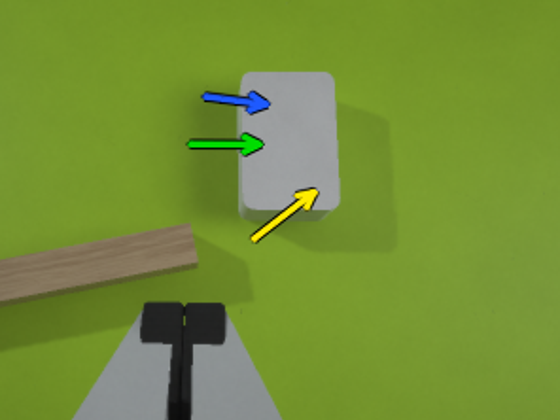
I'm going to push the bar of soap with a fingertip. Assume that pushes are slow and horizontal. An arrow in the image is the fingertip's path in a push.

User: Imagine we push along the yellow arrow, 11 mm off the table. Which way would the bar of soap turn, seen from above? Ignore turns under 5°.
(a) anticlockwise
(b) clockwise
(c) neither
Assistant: a
